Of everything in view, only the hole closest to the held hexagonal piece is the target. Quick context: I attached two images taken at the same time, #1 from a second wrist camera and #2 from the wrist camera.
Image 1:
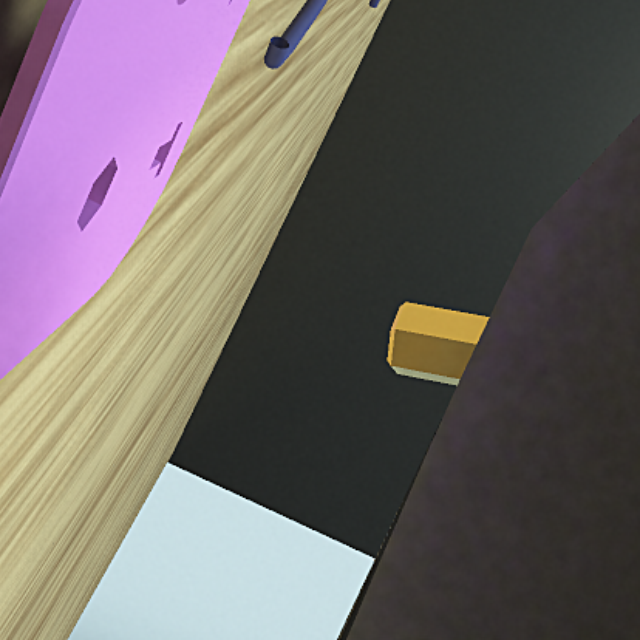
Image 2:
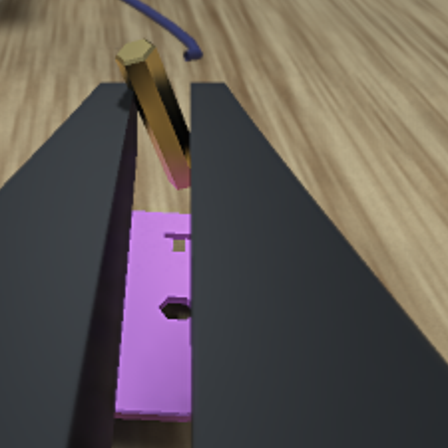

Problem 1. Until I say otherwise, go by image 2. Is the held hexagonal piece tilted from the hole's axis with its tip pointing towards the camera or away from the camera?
Away
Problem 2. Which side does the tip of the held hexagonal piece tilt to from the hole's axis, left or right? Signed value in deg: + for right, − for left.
20
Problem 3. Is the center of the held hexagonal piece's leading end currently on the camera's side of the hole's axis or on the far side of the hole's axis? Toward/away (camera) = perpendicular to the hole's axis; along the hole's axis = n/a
Far side
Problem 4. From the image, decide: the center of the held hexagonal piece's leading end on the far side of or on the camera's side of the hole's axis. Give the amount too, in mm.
1.1 mm to the far side
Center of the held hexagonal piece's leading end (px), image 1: [396, 337]
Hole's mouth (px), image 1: [97, 194]
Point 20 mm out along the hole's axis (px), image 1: [273, 280]
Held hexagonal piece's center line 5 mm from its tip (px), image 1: [441, 345]
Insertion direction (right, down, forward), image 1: [-0.89, -0.44, -0.10]
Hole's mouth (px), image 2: [177, 308]
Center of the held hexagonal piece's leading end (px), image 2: [187, 178]
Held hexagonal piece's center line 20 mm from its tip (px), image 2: [158, 107]
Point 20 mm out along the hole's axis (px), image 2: [182, 236]
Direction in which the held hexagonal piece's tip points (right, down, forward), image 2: [0.29, 0.75, 0.59]
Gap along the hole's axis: 34.4 mm
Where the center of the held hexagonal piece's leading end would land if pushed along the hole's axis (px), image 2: [177, 304]
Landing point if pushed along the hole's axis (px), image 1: [101, 192]
